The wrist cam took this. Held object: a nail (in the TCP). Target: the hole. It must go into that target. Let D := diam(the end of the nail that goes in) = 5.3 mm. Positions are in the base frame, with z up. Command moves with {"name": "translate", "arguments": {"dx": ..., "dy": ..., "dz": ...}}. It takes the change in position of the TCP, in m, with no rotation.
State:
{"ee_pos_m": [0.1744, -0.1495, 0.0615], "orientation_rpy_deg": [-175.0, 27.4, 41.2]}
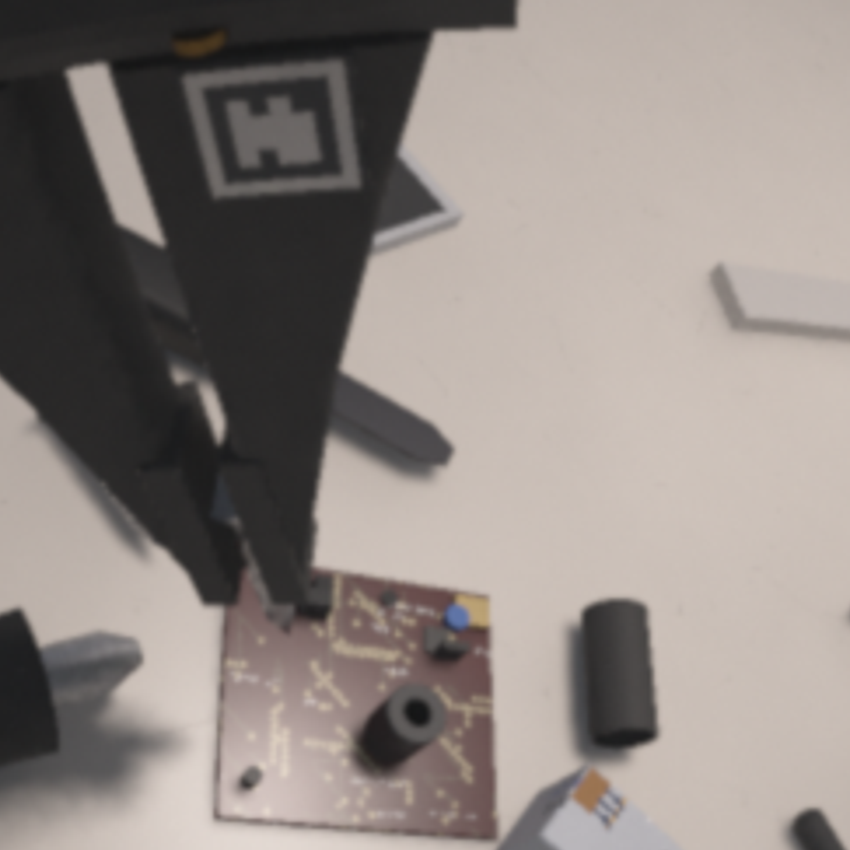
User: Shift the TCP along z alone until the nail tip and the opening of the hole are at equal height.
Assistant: {"name": "translate", "arguments": {"dx": 0.0000, "dy": 0.0000, "dz": -0.0216}}
